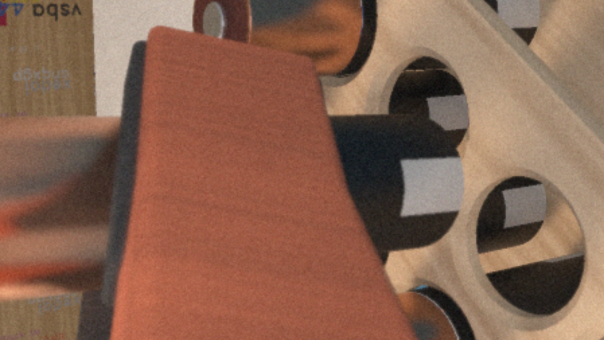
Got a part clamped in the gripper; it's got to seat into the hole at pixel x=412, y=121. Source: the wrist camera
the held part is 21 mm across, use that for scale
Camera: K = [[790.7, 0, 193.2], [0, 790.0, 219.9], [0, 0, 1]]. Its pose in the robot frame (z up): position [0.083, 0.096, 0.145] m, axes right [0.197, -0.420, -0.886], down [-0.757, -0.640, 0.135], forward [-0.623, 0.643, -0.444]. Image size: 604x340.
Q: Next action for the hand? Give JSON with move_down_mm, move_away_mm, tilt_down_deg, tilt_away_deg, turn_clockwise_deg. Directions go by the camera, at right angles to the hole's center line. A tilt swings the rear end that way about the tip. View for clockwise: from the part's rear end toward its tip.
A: {"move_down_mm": -9.8, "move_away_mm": 9.1, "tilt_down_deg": 4, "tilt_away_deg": 4, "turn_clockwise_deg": 0}
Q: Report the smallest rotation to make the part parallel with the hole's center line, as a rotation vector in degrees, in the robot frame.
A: [-1, -5, 0]
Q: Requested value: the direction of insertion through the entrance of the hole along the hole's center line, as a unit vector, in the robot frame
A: [0.00, 0.00, -1.00]
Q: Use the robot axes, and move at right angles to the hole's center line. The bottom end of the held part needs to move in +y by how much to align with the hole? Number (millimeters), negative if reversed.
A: 13.3
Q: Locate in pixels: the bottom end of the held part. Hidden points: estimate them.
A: (411, 181)
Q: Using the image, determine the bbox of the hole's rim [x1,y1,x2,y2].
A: [370, 56, 461, 184]
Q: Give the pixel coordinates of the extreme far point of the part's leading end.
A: (365, 185)
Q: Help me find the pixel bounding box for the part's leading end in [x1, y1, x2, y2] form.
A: [365, 114, 465, 248]
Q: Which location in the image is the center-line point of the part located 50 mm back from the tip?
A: (124, 201)
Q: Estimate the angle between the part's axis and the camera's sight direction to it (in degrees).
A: 43.6°
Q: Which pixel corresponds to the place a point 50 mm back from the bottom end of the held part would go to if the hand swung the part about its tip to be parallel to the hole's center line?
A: (114, 225)
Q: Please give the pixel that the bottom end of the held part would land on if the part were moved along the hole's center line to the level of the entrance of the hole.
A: (458, 174)
